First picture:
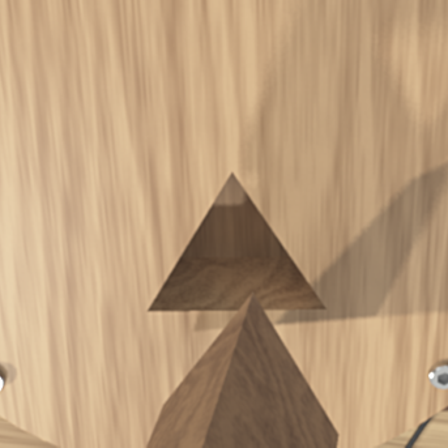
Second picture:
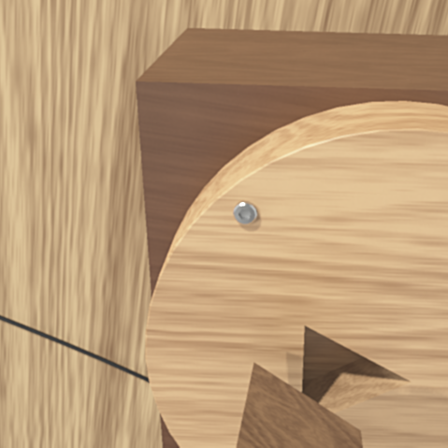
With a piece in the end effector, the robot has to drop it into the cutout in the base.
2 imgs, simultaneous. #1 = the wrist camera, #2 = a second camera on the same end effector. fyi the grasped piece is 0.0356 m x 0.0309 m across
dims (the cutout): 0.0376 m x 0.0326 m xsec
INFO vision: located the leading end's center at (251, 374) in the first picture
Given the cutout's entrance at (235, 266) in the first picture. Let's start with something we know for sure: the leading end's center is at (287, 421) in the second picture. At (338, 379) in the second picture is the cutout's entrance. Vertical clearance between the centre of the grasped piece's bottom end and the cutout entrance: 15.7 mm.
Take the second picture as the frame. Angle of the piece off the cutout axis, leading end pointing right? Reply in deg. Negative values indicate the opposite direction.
1
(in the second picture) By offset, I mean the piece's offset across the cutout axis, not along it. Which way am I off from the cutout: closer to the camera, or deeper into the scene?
Deeper into the scene.
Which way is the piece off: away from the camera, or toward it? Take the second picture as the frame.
away
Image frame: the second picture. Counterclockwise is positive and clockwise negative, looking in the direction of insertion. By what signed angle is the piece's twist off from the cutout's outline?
-2°
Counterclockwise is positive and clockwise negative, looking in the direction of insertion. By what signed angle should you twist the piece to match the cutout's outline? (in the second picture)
+2°
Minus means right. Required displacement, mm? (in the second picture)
-15.1 mm
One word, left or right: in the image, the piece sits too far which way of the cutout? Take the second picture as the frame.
left
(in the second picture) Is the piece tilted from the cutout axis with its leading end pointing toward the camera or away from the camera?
Away
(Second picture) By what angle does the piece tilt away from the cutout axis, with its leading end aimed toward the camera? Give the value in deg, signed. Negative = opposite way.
-12
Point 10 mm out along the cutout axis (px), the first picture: (234, 294)
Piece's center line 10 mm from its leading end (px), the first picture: (241, 410)
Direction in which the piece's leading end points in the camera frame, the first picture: [0.23, -0.43, 0.87]
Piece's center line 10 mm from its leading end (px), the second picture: (285, 441)
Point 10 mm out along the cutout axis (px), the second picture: (340, 401)
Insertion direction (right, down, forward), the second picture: [0.02, -0.43, 0.90]
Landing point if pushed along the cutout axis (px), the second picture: (288, 385)
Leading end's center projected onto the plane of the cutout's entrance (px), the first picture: (251, 326)
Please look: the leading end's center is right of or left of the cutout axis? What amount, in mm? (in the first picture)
3.3 mm right
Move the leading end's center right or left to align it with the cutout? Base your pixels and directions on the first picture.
Left
